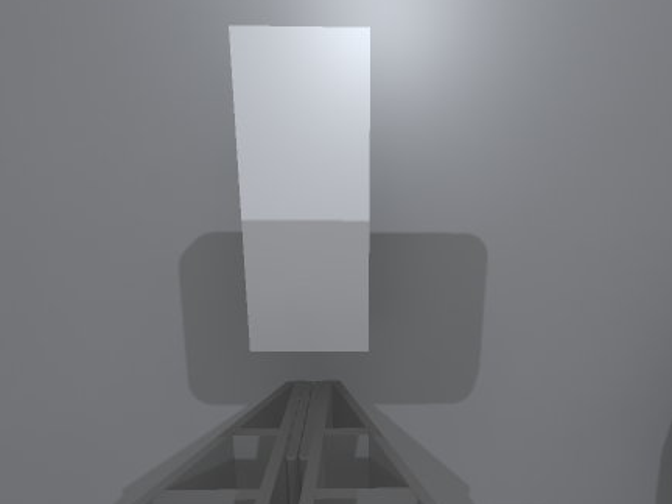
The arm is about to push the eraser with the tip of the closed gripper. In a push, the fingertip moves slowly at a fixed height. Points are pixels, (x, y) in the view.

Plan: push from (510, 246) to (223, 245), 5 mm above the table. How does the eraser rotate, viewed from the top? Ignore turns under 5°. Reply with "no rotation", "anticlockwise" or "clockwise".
clockwise

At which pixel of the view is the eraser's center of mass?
(309, 200)

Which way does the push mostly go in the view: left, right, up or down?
left
